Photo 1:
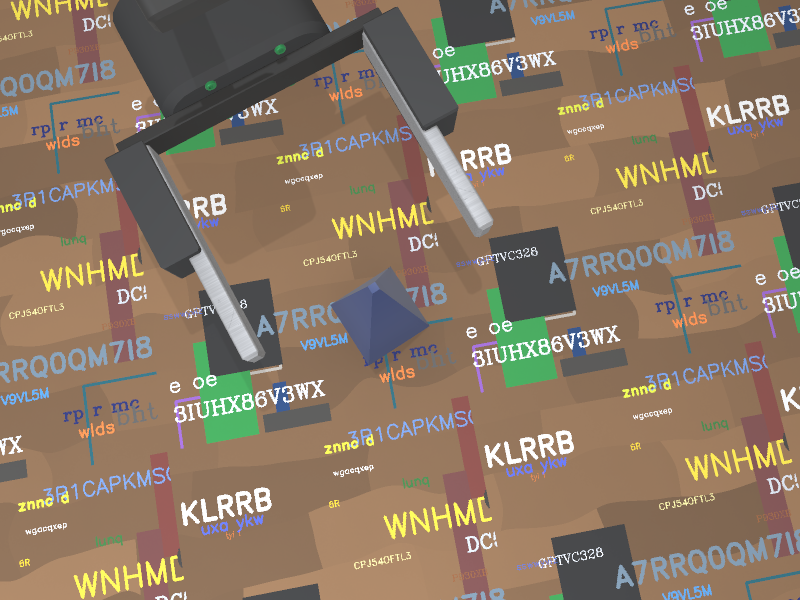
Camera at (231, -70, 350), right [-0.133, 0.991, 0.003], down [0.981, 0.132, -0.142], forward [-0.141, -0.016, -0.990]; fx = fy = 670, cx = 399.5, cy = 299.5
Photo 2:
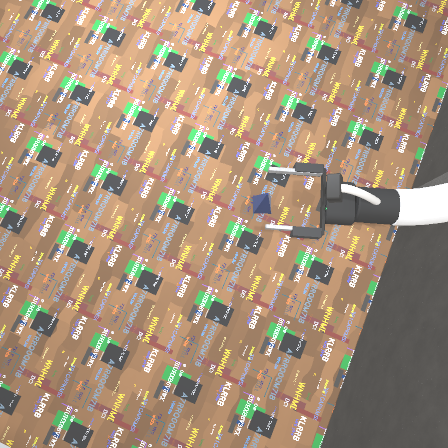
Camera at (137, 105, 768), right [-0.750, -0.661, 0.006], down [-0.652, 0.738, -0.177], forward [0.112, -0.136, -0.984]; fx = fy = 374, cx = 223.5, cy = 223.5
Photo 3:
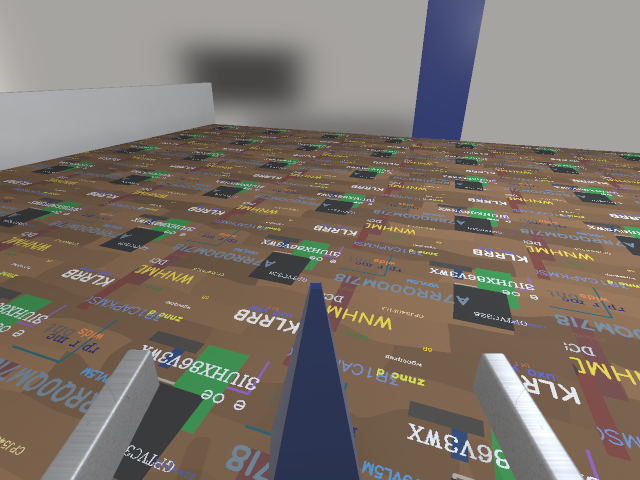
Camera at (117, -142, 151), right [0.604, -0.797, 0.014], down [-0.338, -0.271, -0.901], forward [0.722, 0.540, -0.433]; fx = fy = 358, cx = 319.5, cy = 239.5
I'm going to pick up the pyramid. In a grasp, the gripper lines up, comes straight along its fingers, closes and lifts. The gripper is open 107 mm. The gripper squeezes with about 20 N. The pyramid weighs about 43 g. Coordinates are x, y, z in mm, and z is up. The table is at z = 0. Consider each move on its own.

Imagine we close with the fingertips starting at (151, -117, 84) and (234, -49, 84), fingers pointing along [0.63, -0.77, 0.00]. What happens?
It's held firmly, and lifts cleanly.

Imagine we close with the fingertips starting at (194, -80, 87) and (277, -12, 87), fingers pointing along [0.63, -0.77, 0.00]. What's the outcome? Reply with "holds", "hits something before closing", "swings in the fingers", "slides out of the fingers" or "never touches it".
hits something before closing

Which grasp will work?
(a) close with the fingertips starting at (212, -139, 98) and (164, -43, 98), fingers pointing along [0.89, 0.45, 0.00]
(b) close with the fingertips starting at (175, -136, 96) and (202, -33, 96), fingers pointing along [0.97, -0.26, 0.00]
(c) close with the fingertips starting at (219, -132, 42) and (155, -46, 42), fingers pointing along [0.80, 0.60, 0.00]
(c)
